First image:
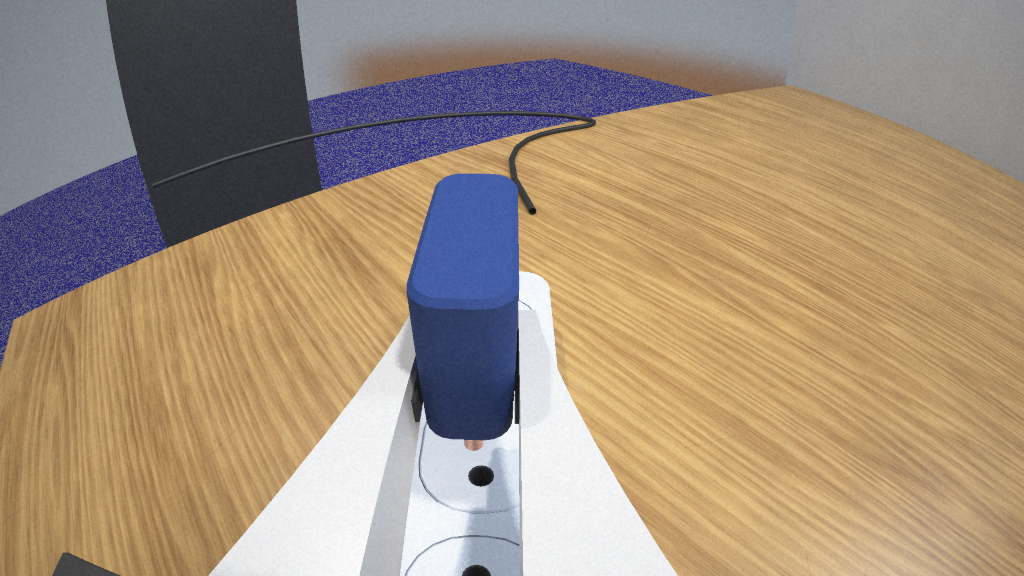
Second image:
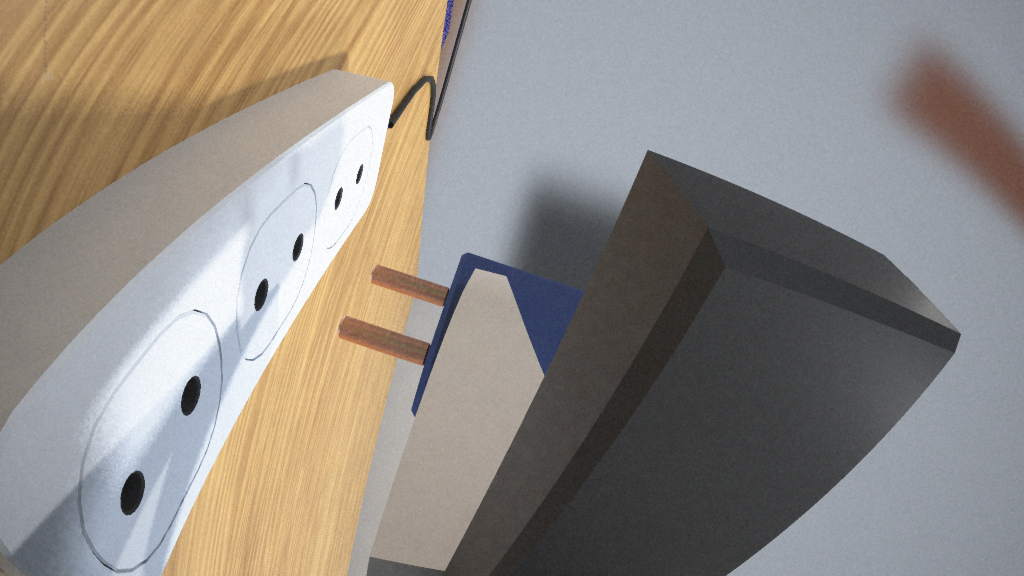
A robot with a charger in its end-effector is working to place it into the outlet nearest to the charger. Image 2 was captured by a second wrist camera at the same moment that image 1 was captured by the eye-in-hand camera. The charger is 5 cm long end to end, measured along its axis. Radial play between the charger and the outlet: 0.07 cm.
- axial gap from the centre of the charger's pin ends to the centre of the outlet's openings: 18 mm
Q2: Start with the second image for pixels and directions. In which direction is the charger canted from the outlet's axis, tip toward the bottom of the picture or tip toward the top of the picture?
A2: up
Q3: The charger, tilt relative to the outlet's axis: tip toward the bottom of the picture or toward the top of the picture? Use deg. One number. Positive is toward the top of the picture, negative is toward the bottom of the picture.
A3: 3.0
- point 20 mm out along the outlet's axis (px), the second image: (369, 294)
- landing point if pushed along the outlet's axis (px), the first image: (479, 454)
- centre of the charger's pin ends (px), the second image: (357, 297)
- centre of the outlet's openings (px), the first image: (482, 445)
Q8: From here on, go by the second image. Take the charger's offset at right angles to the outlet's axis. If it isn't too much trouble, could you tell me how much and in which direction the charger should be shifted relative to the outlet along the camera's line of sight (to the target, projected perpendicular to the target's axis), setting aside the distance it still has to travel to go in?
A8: 3 mm away from the camera
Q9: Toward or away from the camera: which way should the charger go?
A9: Away from the camera
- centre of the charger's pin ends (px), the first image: (476, 410)
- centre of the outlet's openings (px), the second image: (280, 269)
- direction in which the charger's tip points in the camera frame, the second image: [-0.95, -0.31, -0.11]
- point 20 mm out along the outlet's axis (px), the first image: (479, 395)
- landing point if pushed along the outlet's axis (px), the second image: (275, 273)
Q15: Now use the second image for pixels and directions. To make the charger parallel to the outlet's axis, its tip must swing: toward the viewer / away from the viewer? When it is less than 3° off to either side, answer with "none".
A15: none
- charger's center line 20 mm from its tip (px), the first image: (473, 350)
